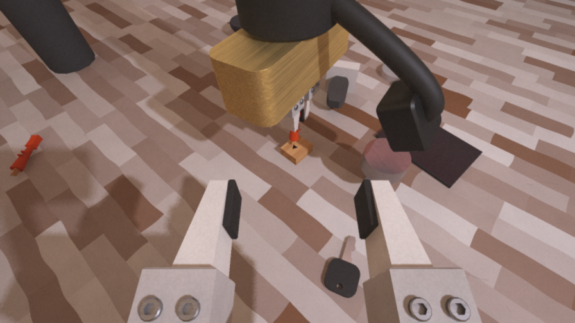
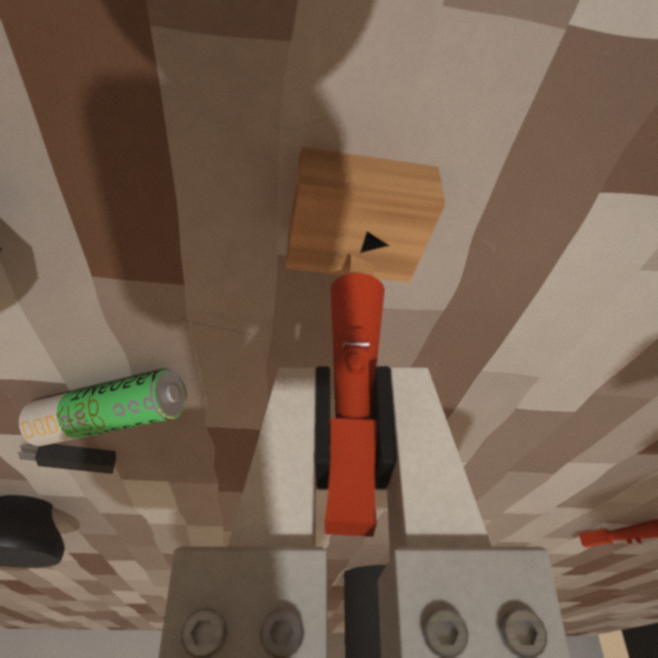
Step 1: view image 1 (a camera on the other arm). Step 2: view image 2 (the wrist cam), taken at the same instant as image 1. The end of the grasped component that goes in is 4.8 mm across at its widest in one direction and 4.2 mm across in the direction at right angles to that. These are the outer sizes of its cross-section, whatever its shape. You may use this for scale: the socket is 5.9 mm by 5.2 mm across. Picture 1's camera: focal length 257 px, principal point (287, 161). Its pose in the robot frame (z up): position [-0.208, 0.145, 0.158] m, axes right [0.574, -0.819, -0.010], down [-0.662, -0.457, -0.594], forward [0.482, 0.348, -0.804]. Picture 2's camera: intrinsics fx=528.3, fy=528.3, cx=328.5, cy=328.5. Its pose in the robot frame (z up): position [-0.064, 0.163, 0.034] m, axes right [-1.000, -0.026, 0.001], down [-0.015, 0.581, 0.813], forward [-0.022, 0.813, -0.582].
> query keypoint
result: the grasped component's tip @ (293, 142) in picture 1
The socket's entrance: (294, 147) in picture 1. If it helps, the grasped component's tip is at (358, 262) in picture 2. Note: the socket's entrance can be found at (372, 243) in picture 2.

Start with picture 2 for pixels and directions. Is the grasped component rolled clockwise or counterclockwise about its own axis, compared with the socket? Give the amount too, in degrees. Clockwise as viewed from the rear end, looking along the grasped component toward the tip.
counterclockwise, 9.9°
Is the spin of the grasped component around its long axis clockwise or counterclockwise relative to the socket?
counterclockwise
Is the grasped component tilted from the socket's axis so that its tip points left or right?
right
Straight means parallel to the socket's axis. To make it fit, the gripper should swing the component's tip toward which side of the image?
Left
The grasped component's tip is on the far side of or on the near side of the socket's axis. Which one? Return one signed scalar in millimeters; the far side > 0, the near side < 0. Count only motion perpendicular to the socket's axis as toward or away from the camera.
2.6
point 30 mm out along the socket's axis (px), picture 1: (294, 125)
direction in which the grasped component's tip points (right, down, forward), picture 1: [-0.02, 0.63, 0.78]
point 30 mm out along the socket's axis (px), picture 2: (381, 385)
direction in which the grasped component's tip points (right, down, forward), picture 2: [0.06, -0.81, 0.58]
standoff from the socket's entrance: 2.3 mm
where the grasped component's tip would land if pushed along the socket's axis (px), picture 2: (357, 254)
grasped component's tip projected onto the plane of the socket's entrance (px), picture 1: (293, 144)
